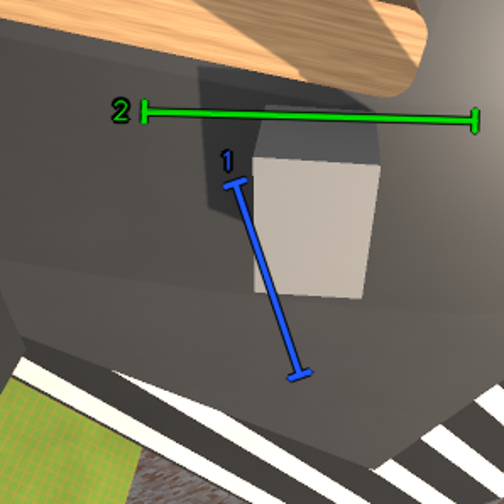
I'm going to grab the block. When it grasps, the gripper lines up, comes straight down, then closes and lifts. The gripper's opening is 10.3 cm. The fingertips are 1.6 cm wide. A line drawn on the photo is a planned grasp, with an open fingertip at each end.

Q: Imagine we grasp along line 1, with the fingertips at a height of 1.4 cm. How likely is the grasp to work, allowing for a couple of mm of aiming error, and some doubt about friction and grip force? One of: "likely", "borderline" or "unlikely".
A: unlikely
